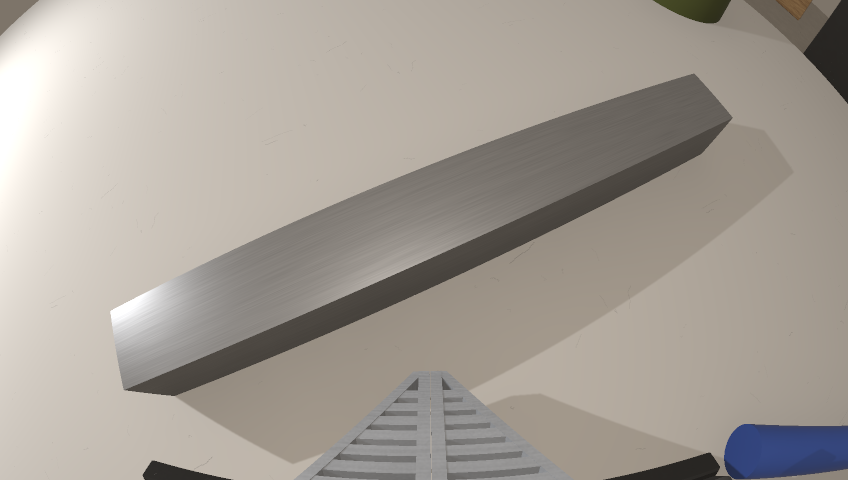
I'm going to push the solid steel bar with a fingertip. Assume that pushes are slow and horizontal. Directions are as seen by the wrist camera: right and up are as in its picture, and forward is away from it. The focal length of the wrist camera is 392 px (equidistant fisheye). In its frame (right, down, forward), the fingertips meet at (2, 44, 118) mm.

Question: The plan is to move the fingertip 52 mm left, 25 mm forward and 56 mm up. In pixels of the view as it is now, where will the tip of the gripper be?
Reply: (292, 209)

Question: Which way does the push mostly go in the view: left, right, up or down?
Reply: up

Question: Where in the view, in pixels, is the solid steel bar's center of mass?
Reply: (471, 211)

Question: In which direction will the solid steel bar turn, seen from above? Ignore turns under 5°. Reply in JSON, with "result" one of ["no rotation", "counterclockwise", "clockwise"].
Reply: {"result": "clockwise"}

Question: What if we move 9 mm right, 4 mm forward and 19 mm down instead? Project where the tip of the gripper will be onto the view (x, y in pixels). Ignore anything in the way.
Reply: (454, 427)

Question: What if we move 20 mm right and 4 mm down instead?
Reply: (494, 390)

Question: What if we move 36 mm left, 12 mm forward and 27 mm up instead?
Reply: (323, 290)
